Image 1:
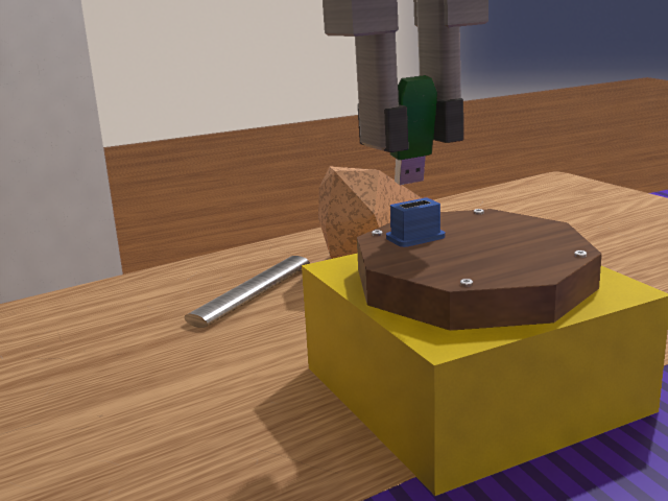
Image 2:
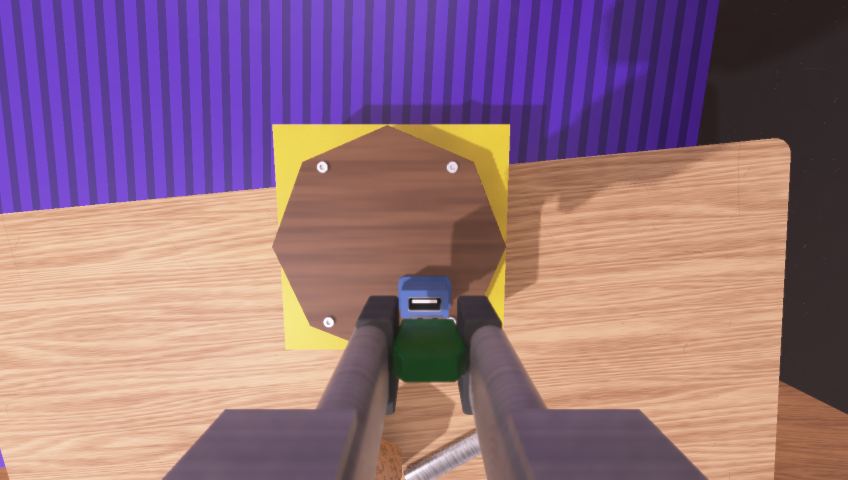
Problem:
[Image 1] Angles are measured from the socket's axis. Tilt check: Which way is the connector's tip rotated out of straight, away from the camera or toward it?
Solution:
The tip is rotated 7.6° away from the camera.

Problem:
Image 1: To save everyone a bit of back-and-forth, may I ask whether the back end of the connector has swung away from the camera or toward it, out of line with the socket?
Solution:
Toward

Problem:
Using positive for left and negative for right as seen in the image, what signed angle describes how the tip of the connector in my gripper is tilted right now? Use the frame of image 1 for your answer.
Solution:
4.7°

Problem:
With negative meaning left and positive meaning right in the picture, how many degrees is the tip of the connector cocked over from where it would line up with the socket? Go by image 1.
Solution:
-4.7°

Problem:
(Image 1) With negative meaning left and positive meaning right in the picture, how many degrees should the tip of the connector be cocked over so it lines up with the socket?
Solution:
4.7°

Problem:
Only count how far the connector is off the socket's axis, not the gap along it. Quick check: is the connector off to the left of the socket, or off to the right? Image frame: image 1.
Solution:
It's off to the left.

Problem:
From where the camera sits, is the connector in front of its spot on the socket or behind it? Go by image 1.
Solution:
behind
